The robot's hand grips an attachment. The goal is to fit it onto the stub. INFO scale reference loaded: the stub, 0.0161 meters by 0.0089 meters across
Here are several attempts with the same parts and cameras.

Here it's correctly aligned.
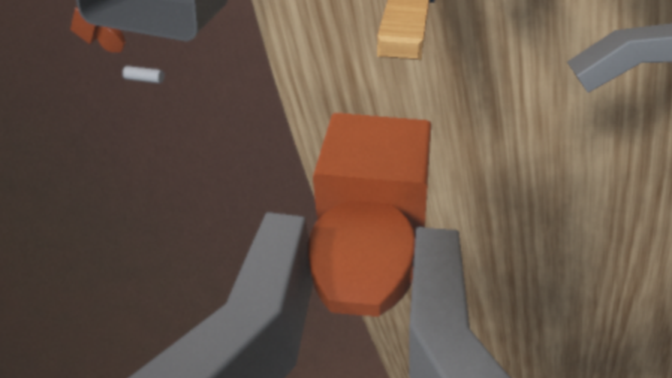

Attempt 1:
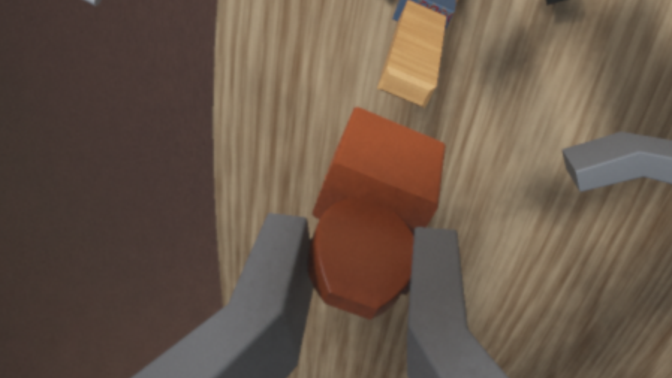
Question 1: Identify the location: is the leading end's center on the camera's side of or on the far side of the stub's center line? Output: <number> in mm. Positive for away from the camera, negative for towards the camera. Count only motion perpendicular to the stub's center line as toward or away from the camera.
8
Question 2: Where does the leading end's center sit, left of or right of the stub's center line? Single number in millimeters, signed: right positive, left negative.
-1
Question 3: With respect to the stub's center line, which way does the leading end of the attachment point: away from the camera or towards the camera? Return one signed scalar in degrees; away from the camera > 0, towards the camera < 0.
0
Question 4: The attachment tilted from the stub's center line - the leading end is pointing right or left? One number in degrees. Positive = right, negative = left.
1
